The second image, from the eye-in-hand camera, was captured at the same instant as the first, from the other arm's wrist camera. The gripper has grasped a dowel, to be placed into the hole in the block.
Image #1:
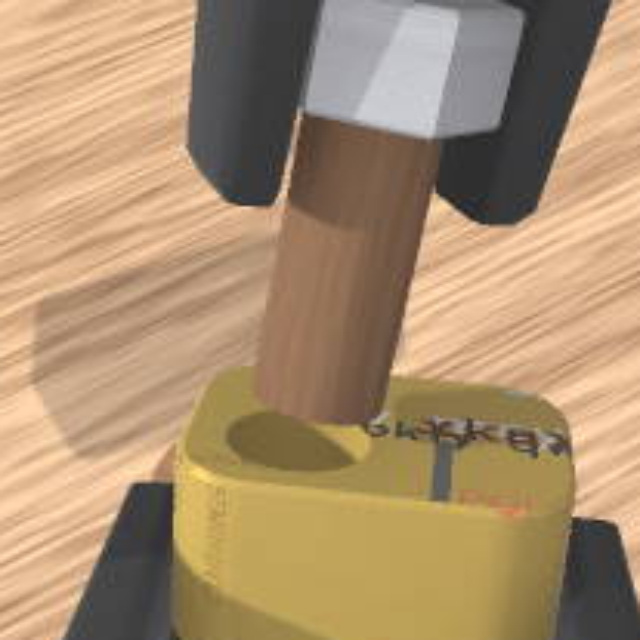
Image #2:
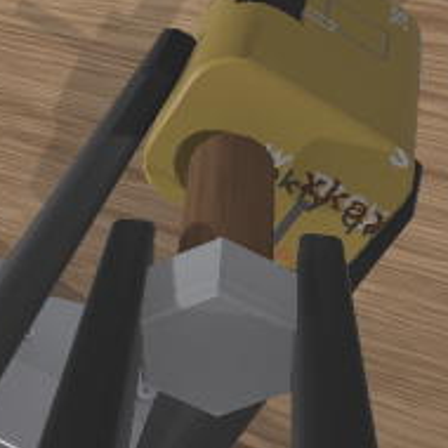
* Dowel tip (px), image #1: (316, 396)
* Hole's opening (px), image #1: (298, 439)
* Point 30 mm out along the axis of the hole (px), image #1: (318, 129)
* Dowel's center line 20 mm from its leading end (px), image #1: (358, 198)
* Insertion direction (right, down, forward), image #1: [-0.05, 0.91, 0.42]
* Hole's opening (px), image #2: (218, 168)
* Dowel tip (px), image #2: (232, 169)
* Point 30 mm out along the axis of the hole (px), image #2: (178, 293)
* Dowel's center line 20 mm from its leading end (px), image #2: (225, 256)
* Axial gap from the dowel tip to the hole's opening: 3 mm
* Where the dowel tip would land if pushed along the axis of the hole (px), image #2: (235, 157)
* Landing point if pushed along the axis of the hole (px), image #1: (314, 426)
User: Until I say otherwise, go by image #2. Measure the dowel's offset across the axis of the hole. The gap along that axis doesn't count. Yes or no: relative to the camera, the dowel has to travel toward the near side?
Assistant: No
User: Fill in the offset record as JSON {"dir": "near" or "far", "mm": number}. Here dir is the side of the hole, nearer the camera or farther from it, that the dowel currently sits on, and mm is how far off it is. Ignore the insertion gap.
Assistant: {"dir": "near", "mm": 3}
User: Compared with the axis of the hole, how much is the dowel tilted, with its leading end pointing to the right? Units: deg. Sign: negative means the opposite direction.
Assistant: -7.1
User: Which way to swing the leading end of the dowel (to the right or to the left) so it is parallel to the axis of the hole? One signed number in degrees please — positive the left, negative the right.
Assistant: -7.1
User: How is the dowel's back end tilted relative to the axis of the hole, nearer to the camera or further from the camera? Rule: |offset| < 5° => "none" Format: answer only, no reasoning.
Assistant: none
